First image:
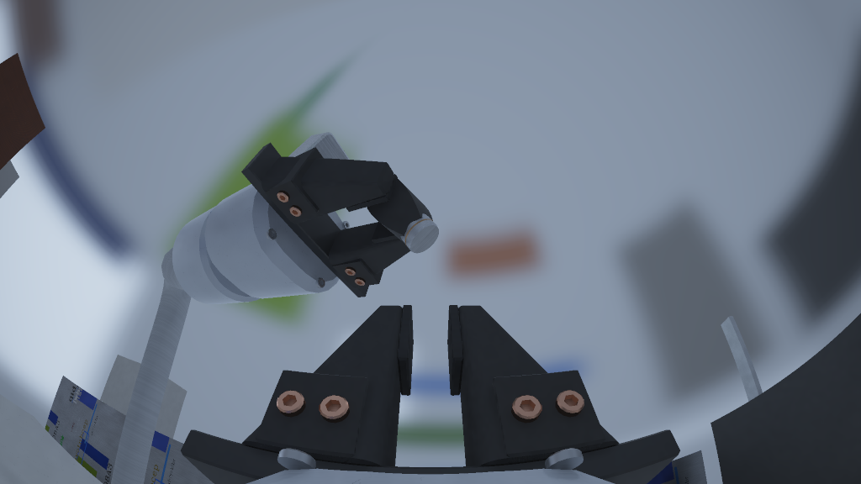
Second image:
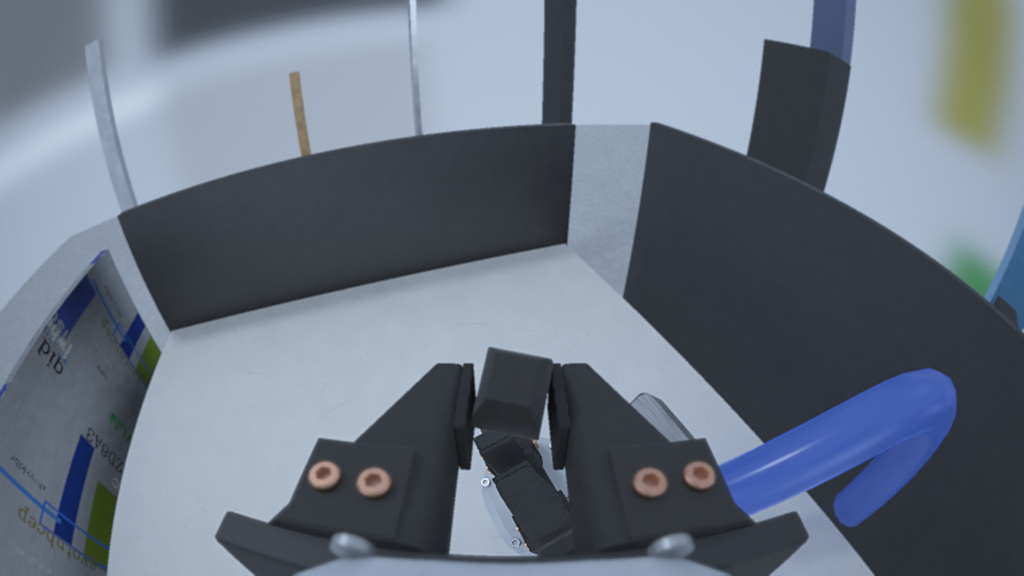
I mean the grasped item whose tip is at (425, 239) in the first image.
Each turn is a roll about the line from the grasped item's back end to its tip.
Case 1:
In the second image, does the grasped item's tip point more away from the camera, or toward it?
away
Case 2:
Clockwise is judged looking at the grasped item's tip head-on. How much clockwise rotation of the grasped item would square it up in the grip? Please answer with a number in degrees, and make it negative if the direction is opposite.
12
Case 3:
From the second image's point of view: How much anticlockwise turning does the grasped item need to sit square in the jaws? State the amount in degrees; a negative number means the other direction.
12
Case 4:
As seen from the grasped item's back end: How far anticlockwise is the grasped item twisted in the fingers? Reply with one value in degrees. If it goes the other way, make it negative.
-12
